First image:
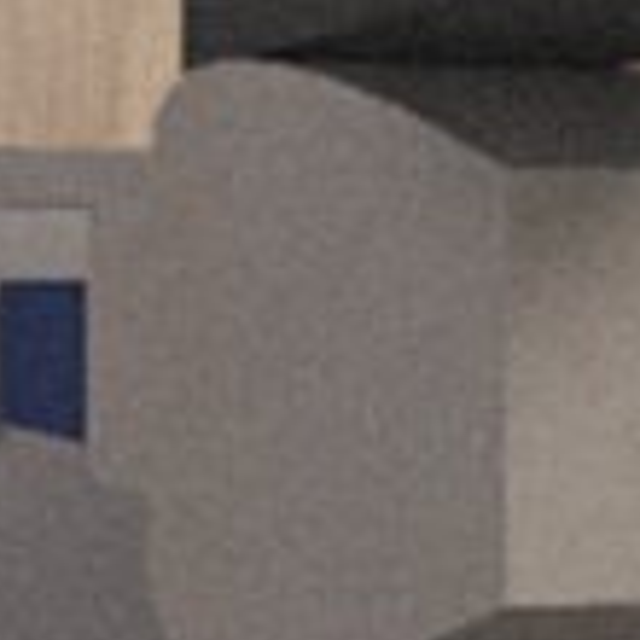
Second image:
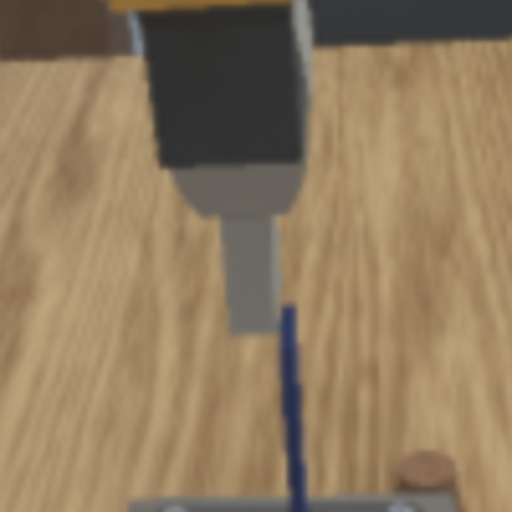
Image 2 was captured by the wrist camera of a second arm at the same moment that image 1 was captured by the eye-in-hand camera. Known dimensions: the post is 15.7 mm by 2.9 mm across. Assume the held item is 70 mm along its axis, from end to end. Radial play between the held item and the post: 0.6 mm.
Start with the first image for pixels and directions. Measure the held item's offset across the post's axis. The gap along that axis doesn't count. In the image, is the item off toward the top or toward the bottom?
Top
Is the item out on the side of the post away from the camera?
No
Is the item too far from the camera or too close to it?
Too close to the camera, by 6 mm.
